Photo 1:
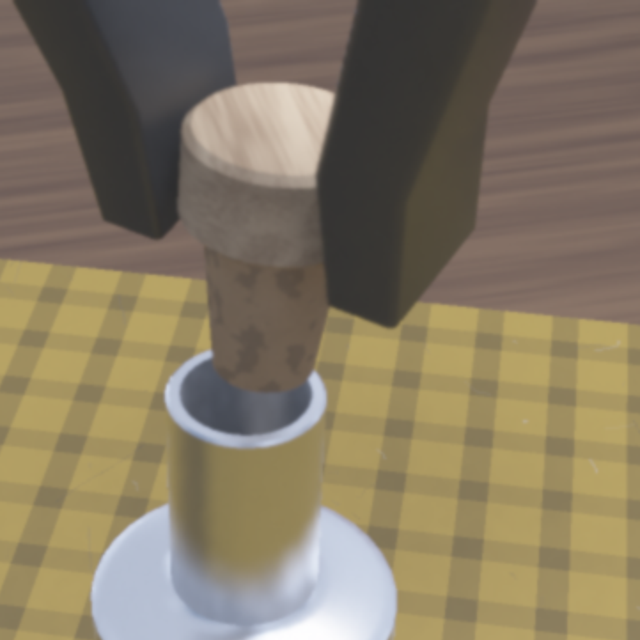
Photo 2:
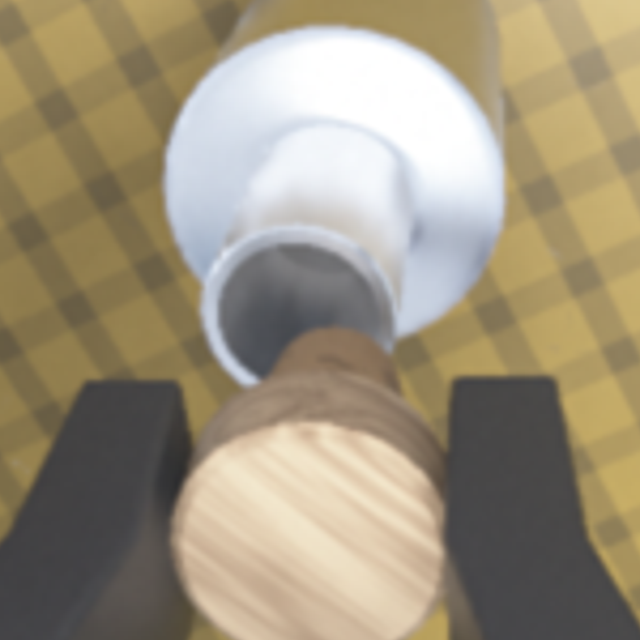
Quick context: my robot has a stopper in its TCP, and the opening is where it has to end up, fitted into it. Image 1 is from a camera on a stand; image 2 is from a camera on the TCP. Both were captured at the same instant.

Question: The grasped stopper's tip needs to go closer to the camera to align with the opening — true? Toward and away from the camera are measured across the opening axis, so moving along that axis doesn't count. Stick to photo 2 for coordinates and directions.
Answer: yes
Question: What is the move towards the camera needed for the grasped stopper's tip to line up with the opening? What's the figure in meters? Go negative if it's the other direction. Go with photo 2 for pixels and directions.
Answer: 0.0018
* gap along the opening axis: 0.0092 m
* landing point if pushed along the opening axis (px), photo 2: (344,345)
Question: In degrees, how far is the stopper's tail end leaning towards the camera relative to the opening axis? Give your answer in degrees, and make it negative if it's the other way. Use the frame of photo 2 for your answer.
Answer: 4
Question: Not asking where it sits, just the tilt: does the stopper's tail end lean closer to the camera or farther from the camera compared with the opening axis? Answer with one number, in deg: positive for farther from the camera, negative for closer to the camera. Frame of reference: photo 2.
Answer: -4
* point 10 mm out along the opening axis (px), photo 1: (246,331)
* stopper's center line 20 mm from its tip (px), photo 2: (322,480)
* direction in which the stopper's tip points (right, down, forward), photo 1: [-0.06, 0.78, 0.62]
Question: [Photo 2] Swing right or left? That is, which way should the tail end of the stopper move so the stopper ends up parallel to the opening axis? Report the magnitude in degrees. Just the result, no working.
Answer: 1 degree left
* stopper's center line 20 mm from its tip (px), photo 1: (275,225)
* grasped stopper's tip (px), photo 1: (263,361)
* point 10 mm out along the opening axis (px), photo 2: (286,362)
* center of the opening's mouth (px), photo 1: (245,392)
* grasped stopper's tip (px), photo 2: (336,386)
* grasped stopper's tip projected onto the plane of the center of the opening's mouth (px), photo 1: (262,418)
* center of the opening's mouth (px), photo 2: (298,319)
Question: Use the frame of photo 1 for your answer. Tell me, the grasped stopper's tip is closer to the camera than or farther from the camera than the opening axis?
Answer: closer
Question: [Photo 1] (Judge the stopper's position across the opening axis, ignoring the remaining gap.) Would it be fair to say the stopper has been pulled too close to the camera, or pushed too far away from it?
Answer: pulled
